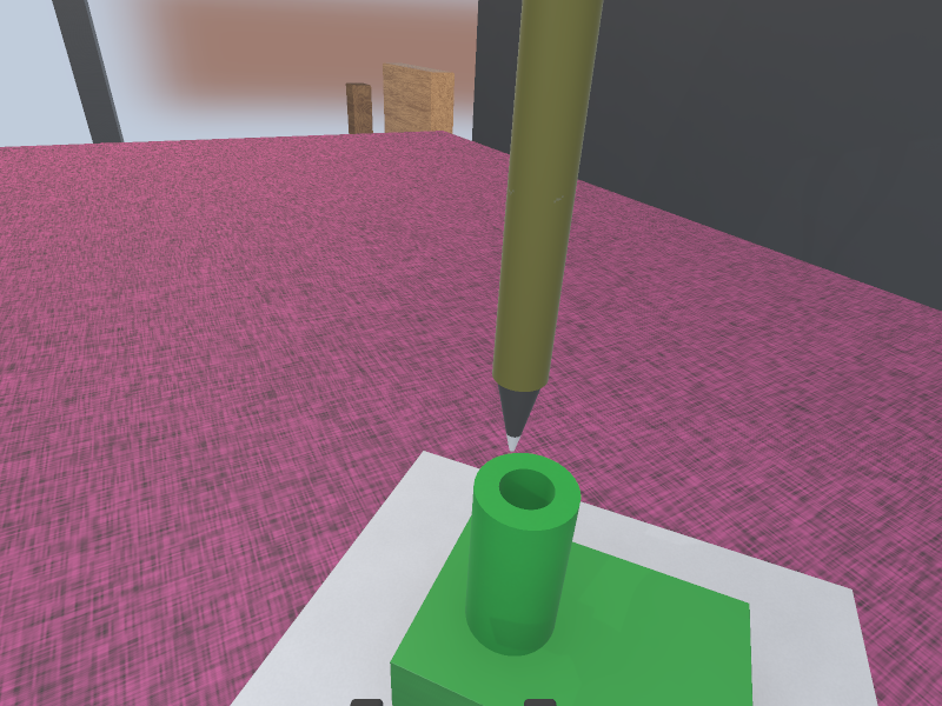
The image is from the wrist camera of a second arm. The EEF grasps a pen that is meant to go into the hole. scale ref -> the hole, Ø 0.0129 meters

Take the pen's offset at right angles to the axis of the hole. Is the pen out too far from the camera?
No
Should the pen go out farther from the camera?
Yes
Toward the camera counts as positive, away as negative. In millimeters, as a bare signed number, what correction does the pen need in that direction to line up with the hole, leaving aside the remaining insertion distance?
-3
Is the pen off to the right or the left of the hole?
It's off to the left.
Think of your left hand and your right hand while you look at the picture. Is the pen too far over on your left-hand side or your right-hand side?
It's too far over on the left-hand side.
